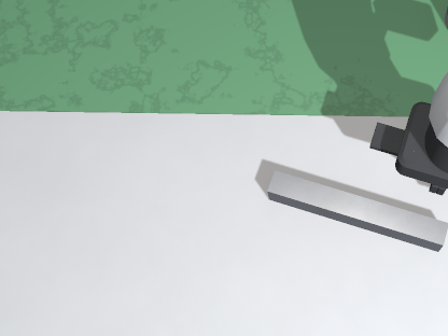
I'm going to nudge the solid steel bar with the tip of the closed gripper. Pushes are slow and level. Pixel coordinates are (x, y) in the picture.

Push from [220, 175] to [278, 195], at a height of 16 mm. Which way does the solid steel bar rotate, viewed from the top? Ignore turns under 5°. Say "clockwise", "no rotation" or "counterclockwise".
no rotation
